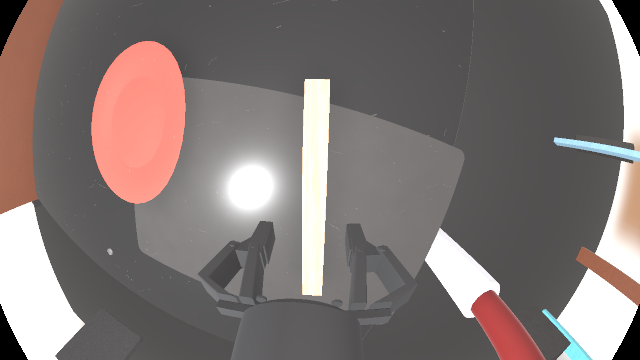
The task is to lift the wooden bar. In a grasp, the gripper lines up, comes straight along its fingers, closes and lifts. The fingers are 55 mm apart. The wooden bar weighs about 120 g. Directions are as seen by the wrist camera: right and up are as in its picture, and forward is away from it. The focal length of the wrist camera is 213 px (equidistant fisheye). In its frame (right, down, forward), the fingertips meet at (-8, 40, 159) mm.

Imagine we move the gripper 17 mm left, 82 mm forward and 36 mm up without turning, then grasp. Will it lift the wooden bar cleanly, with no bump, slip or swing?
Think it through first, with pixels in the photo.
Open fingertips: (274, 183) and (321, 183)
Their height above the table: 7 mm
Way in: a finger hits the wooden bar at (325, 204).
Answer: No

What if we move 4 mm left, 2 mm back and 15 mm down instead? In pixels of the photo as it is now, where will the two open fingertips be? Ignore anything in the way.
(269, 249) and (340, 252)

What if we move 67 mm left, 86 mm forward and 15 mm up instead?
(235, 199) and (278, 201)
